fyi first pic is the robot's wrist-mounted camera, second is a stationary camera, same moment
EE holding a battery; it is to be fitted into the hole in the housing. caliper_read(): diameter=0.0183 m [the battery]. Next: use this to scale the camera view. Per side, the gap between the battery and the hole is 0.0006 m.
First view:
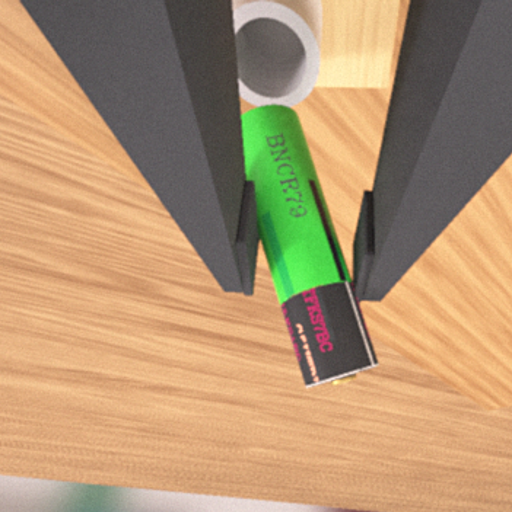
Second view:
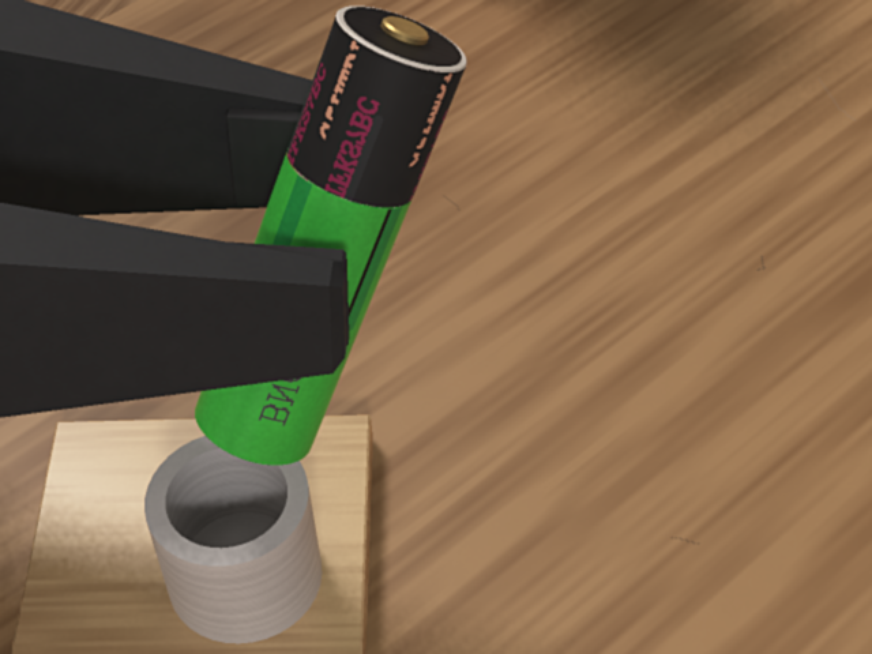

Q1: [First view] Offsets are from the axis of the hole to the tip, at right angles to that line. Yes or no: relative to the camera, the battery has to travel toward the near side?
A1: Yes

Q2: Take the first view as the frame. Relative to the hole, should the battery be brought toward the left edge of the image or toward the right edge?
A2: It should be brought toward the left edge.

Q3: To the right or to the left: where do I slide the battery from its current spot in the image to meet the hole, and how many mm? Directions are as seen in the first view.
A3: To the left, 1 mm

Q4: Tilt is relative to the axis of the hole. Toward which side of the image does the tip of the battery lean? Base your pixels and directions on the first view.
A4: Left

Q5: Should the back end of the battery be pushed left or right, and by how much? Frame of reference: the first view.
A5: Left, 24°

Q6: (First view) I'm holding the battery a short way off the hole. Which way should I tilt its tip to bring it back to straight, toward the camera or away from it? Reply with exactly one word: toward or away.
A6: away

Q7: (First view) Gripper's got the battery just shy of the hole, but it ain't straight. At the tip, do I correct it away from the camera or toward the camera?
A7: Away
